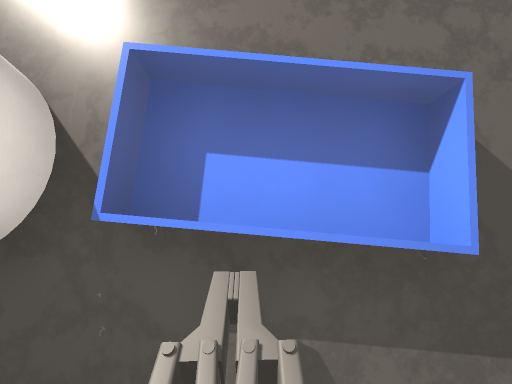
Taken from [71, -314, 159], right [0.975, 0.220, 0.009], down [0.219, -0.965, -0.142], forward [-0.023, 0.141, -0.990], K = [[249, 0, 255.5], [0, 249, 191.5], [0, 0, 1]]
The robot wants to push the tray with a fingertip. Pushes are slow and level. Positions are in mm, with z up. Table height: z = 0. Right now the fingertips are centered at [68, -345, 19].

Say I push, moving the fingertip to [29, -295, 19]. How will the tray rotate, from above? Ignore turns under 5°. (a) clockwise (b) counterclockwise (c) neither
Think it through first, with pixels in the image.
The push goes from [235, 284] to [189, 179].
In the image, it goes mostly up.
The center of mass is at [285, 154]. Projected to the push's height, it's at [287, 149].
The push's line passes left of the center of mass.
Pushing up, left of the center of mass, turns it clockwise.
Answer: a
